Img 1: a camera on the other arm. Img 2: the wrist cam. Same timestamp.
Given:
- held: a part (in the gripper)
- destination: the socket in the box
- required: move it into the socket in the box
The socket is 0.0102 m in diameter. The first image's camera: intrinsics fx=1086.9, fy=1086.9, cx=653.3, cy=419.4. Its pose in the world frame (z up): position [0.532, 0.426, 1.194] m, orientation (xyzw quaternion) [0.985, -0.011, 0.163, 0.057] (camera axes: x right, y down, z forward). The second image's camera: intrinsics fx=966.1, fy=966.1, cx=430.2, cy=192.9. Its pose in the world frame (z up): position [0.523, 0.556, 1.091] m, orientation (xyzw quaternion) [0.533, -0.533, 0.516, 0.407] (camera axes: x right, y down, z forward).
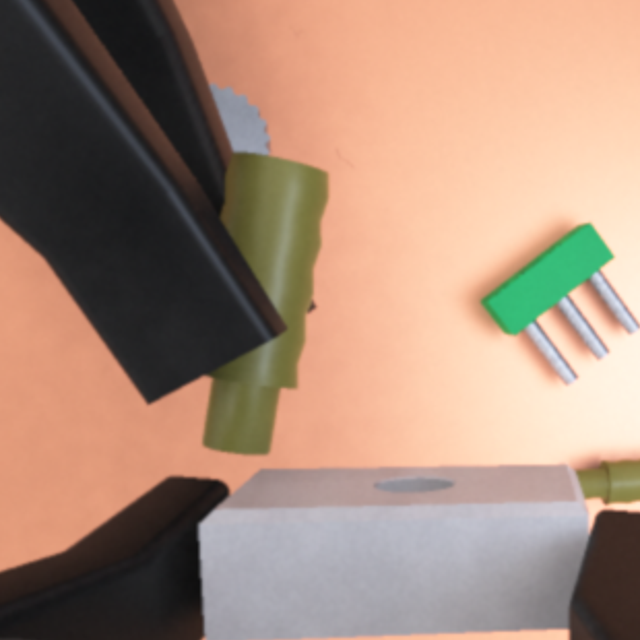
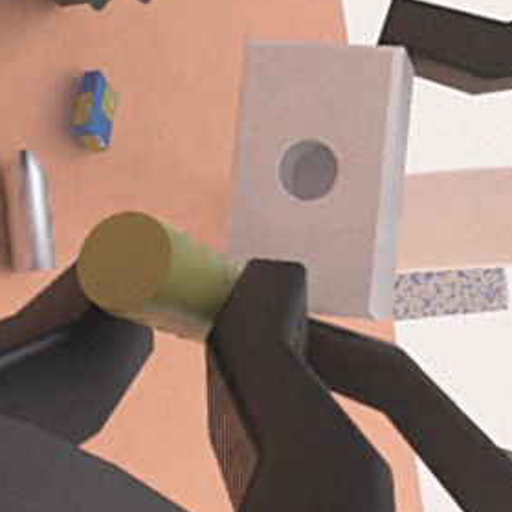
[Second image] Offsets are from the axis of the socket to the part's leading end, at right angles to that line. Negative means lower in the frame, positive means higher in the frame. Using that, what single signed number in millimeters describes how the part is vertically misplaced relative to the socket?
-25 mm
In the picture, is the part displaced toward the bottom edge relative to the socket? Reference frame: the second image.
Yes
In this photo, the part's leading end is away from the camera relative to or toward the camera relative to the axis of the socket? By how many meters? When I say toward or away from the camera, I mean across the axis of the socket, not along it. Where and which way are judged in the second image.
0.005 m away
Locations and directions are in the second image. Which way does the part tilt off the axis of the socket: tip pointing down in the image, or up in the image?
down
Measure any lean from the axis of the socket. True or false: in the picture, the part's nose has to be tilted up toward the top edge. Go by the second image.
True
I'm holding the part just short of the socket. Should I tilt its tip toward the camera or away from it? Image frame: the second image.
Away from the camera.
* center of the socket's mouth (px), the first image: (415, 483)
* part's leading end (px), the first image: (236, 449)
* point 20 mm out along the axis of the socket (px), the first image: (411, 333)
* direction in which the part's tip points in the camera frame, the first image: [-0.17, 0.98, 0.04]
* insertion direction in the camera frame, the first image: [-0.01, 0.99, 0.15]
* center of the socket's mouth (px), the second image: (307, 169)
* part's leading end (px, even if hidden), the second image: (239, 313)
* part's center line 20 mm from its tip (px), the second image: (188, 289)
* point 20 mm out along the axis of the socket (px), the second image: (274, 152)
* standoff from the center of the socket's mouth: 0.004 m
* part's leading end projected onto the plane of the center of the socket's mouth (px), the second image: (245, 312)
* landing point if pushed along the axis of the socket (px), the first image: (237, 475)
